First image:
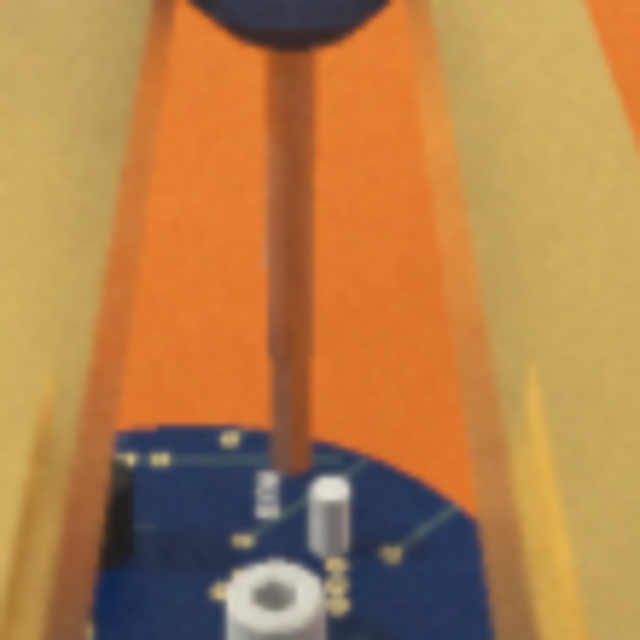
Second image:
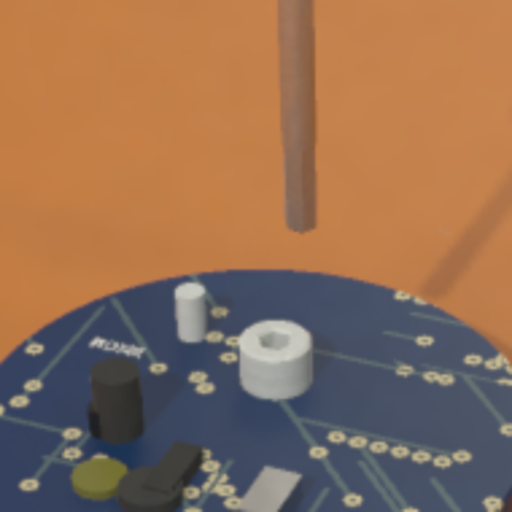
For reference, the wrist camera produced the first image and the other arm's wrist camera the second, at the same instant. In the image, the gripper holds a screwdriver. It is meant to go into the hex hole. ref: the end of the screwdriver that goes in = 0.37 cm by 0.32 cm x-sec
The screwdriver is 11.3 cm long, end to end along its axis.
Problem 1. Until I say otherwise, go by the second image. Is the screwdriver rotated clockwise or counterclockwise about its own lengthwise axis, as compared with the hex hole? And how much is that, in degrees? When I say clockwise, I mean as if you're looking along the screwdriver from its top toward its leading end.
Unclear from this view: probably between 12° clockwise and 20° counterclockwise. A closer look or another angle would help.
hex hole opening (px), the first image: [275, 592]
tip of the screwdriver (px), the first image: [290, 463]
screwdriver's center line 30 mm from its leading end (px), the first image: [290, 114]
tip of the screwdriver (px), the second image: [301, 225]
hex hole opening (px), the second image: [275, 338]
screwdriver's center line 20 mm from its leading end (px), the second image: [296, 54]
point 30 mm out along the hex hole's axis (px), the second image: [266, 94]
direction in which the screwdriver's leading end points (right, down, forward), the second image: [-0.03, 0.77, 0.64]
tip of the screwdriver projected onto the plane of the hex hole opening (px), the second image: [303, 338]
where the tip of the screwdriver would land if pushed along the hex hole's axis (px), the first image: [290, 617]
